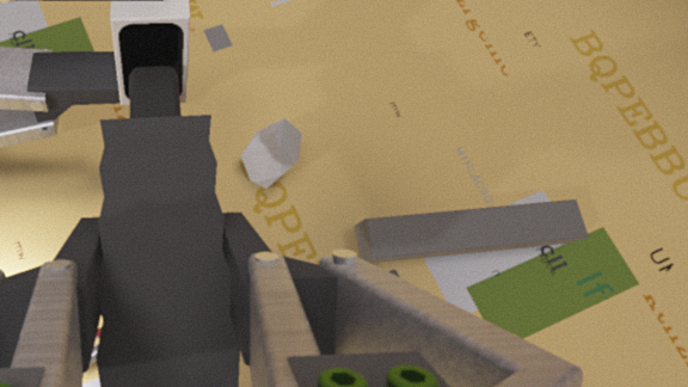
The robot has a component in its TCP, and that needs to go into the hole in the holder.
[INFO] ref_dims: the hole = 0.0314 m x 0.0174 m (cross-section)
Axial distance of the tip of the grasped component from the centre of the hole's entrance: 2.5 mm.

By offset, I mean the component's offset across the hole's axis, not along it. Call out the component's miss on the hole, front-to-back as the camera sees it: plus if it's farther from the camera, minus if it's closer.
+10 mm
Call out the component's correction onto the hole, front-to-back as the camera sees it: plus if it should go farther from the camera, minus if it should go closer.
-10 mm
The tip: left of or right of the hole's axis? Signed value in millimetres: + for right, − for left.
0
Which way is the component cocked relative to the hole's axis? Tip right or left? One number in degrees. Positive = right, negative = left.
-1
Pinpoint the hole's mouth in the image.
[152, 65]
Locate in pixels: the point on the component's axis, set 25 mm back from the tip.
[157, 160]
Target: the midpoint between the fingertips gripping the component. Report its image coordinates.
[162, 246]
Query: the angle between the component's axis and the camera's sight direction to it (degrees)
49
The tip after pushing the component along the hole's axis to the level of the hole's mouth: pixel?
[153, 89]
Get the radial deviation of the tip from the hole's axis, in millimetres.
10
